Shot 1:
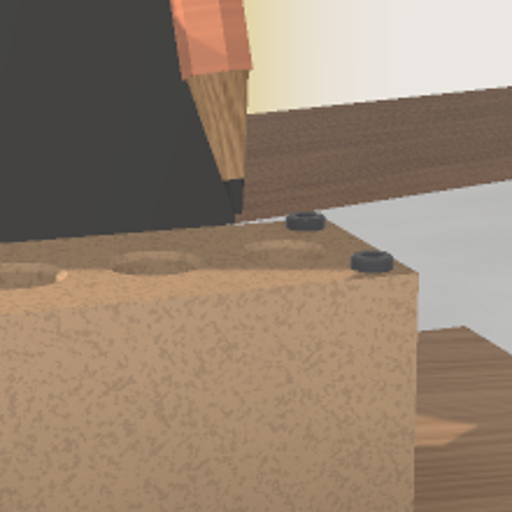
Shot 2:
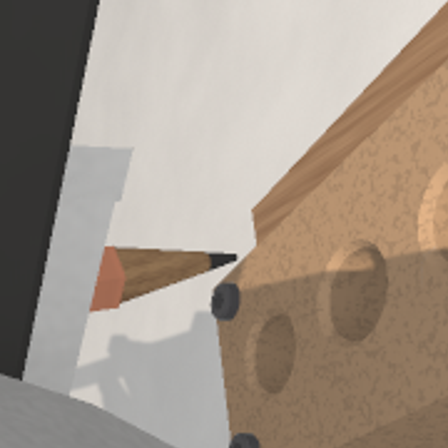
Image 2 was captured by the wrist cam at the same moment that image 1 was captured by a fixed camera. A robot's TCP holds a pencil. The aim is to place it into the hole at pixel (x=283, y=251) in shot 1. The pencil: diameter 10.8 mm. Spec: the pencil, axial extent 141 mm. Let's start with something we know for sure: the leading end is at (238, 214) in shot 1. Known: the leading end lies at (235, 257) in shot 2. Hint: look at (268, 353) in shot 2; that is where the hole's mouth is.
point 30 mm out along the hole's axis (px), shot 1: (283, 65)
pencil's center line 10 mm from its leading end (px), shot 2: (175, 266)
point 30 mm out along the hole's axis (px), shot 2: (80, 339)
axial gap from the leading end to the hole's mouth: 0.0094 m
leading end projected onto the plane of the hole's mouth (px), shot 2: (298, 261)
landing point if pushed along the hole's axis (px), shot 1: (239, 274)
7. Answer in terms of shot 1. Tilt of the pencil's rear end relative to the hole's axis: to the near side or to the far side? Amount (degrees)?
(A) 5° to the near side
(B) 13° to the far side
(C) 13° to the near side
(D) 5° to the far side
B
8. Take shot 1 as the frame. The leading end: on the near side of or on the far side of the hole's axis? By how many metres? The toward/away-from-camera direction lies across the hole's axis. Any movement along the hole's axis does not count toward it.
near side, 0.0139 m
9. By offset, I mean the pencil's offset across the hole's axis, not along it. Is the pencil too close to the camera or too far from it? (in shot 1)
Too close
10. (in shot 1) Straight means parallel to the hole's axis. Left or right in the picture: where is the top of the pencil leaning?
Left
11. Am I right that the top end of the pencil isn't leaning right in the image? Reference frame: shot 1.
Yes
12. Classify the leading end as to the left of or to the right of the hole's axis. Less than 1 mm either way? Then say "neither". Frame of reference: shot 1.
left
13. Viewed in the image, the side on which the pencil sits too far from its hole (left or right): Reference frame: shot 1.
Left
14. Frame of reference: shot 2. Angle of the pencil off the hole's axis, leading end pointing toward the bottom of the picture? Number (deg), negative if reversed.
-12
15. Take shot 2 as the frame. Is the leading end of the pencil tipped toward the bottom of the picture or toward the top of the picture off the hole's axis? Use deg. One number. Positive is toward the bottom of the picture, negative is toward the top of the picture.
-12
